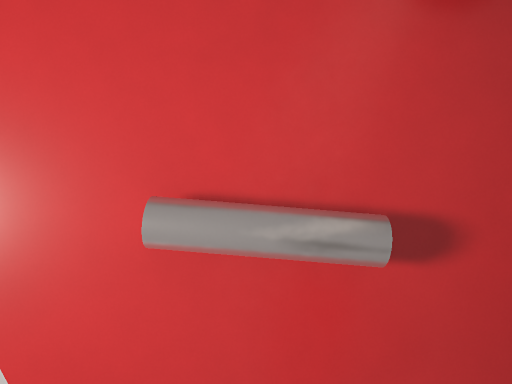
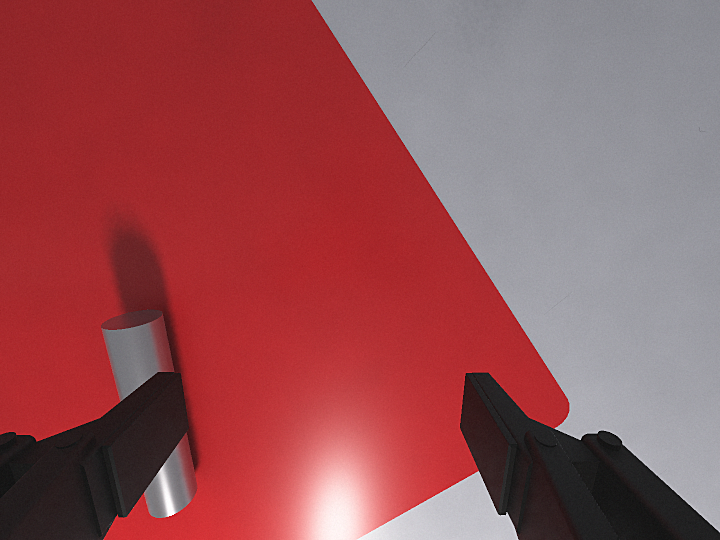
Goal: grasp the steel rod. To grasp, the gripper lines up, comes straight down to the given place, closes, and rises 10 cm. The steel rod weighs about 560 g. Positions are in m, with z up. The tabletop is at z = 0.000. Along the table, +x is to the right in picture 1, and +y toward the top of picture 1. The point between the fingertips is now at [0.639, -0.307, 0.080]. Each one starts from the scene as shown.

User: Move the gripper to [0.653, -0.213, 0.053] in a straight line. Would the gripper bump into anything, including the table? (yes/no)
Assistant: no

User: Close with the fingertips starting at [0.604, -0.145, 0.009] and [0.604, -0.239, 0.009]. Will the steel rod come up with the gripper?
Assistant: Yes.

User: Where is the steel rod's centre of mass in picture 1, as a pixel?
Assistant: [266, 231]

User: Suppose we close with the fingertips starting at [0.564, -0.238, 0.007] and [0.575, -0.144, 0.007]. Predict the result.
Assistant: It's held firmly, and lifts cleanly.

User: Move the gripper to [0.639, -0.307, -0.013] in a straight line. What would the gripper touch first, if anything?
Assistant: The table
